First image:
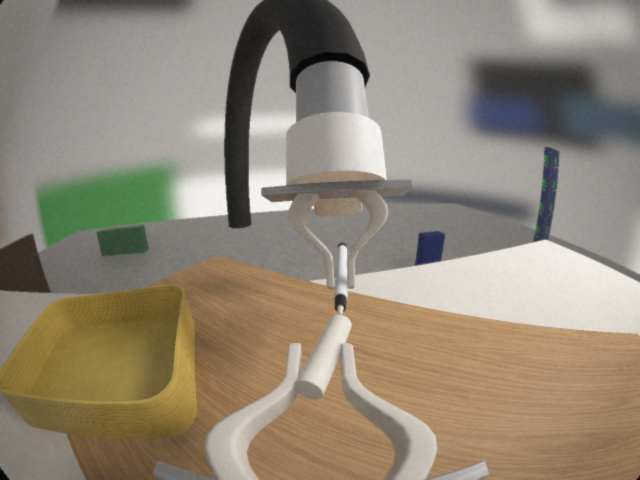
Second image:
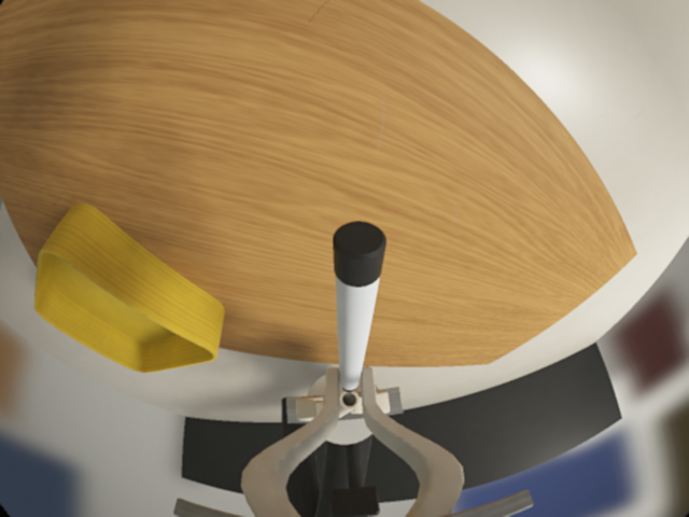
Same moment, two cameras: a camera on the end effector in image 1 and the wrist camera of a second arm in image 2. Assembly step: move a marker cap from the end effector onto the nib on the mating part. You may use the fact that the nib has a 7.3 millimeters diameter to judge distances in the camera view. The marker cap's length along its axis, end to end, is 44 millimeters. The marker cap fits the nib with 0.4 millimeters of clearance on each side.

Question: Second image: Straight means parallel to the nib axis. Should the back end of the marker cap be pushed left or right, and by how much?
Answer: Right, 14°

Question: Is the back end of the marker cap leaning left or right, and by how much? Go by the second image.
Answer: Left, 14°

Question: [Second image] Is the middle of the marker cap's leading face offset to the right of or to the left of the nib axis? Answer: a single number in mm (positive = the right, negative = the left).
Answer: 0.7

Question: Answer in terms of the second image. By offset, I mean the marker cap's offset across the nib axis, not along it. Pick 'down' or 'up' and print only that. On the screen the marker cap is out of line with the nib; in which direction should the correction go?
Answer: up
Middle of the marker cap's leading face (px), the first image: (340, 323)
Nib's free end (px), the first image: (340, 314)
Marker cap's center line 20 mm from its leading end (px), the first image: (328, 349)
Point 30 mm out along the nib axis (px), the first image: (338, 353)
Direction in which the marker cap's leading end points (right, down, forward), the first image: [0.32, -0.28, 0.90]
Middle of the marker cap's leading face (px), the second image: (349, 399)
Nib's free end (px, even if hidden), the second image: (348, 389)
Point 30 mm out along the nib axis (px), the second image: (347, 399)
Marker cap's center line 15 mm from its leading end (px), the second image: (343, 404)
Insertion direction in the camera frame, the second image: [0.01, -0.66, -0.75]
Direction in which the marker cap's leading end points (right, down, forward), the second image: [0.25, -0.67, -0.70]
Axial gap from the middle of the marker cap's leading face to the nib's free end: 12.2 mm
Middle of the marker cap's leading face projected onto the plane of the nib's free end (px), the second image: (350, 395)
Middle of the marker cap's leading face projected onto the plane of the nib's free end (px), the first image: (341, 309)
